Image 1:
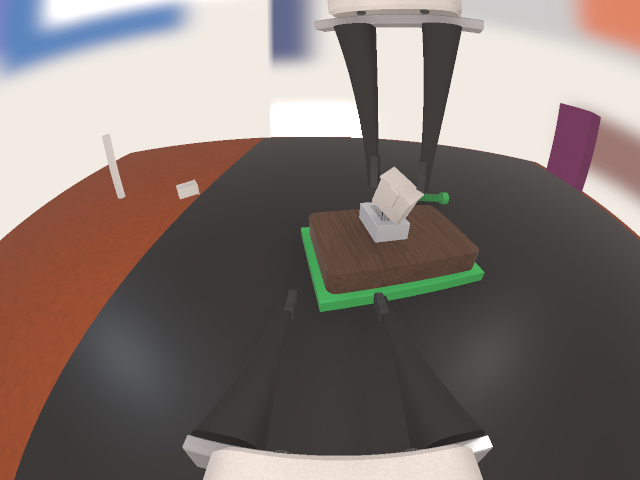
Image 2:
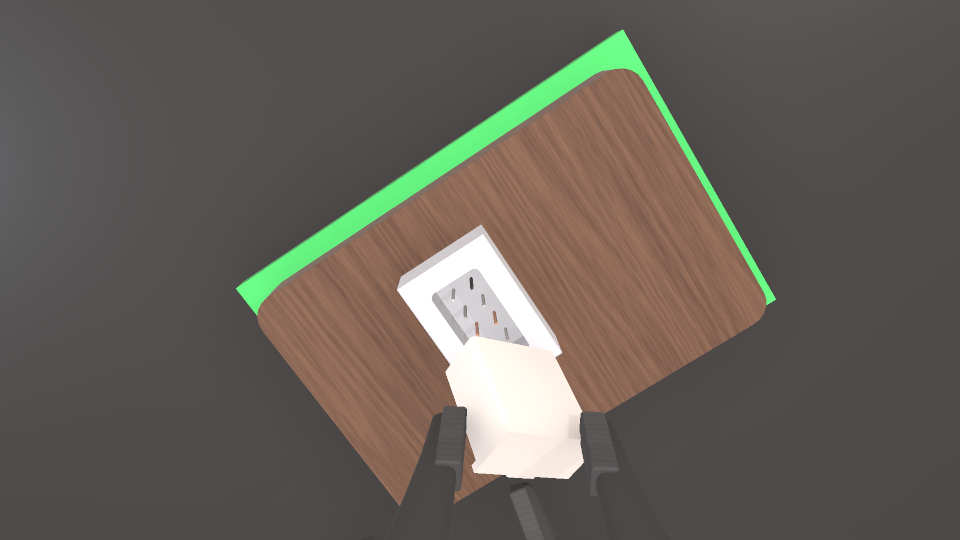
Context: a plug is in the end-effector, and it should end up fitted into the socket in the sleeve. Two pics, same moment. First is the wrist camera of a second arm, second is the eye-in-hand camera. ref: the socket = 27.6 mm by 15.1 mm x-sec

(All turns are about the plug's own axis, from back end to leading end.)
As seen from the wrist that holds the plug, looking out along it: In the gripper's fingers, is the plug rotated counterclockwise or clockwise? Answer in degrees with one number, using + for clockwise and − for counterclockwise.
31
